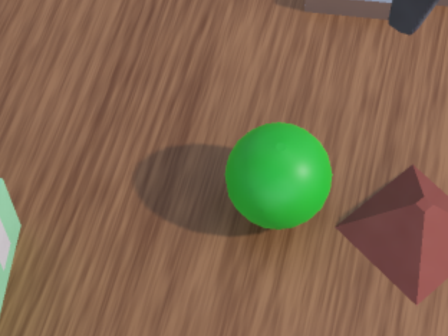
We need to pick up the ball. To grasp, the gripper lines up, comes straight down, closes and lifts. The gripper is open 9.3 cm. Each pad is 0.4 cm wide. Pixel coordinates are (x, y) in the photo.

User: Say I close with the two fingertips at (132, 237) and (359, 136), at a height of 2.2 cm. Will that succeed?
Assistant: Yes.
